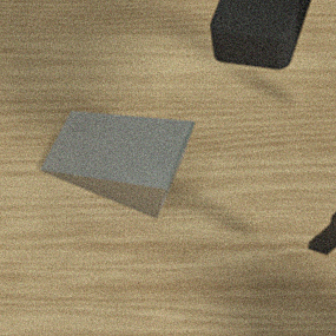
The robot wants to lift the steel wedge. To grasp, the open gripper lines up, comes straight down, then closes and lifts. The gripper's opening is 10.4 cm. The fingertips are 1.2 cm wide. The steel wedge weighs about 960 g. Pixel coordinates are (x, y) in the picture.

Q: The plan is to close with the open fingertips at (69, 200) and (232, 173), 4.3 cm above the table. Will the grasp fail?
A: Yes
